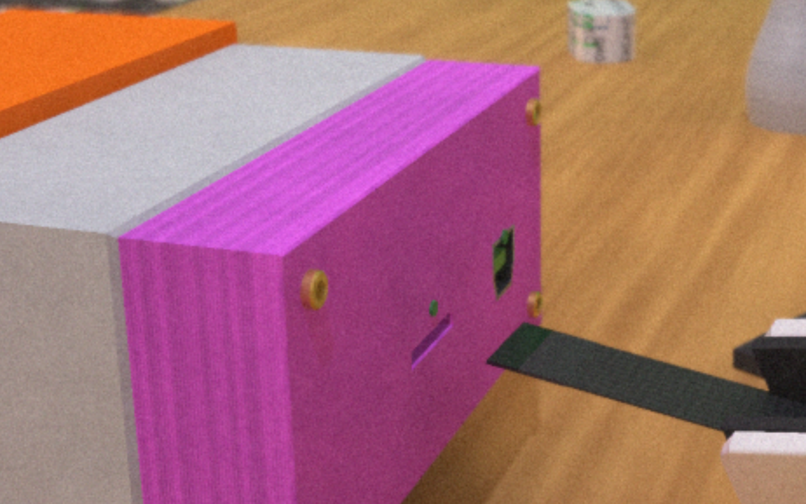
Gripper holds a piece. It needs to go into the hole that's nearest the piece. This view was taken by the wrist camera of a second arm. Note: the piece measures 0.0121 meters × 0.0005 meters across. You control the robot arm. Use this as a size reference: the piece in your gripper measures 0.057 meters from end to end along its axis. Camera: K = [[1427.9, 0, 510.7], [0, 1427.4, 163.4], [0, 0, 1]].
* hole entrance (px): [433, 338]
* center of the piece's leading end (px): [505, 342]
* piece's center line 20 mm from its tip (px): [663, 387]
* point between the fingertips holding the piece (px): [755, 424]
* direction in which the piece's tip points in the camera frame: [-0.92, -0.22, 0.31]
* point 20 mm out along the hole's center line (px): [591, 358]
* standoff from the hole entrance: 9.0 mm
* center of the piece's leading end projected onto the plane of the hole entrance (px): [436, 333]
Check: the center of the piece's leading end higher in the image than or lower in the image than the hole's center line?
higher
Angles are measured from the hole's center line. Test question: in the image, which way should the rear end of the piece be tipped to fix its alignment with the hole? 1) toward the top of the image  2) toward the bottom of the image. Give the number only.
1
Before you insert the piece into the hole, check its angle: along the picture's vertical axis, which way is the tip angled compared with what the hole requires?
Up
